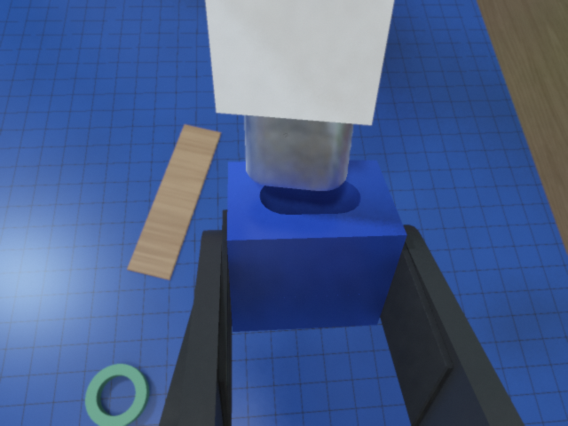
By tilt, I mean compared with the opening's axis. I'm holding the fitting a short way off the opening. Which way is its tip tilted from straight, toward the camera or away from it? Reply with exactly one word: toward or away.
toward
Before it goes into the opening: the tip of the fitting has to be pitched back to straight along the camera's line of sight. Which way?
Away from the lens
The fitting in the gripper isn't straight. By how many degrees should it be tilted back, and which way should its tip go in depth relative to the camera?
6°, tip away from the camera
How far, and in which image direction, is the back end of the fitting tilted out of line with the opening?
2° to the left
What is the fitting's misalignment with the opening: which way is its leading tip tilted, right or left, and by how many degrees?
Right, 2 degrees
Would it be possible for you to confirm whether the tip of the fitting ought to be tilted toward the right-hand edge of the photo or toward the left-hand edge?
It ought to be tilted toward the left-hand edge.
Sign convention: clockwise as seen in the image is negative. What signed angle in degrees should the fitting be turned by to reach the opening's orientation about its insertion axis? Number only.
13
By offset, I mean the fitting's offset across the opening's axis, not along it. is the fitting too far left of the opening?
yes
